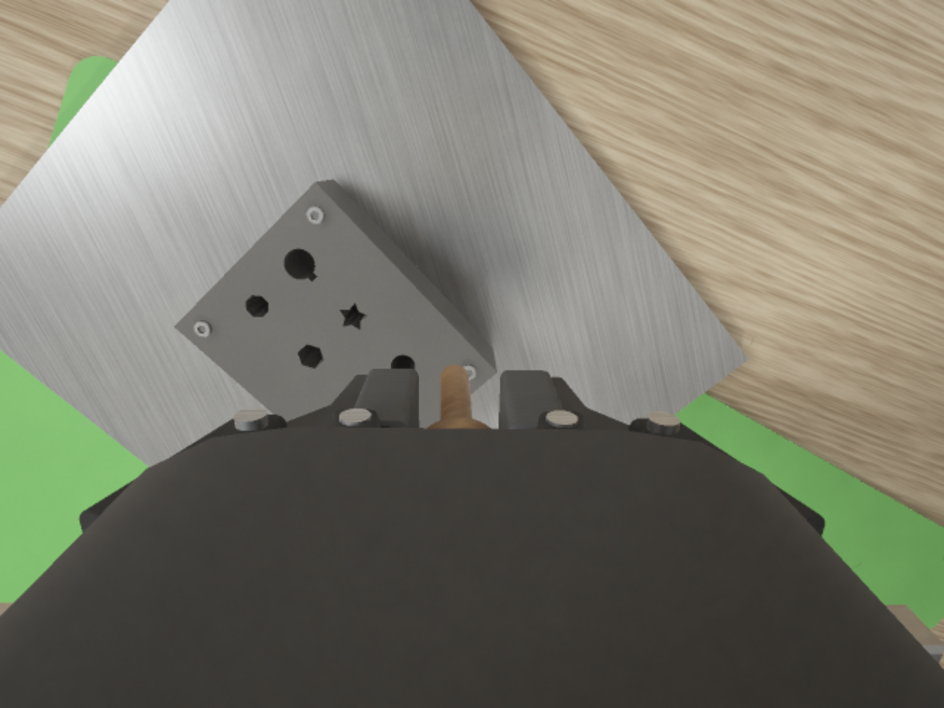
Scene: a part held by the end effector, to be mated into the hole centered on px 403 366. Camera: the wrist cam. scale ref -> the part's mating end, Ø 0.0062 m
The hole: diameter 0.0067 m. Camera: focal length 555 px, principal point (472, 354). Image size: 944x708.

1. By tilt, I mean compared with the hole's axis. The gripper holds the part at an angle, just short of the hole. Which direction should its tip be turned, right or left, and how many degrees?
Right, 3 degrees
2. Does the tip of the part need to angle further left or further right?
Further right
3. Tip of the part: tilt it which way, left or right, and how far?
3° to the right
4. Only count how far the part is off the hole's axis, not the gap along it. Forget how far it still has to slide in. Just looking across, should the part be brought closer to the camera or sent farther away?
farther away
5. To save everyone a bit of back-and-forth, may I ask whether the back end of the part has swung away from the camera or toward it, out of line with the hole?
Away
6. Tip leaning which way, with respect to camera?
Toward the camera.
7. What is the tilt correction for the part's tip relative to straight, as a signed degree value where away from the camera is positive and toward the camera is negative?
+8°
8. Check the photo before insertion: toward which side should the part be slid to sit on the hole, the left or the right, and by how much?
The left, 12.7 mm
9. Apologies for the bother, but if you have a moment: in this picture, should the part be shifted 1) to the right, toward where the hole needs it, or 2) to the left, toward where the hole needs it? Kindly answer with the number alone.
2
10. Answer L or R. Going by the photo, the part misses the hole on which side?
R
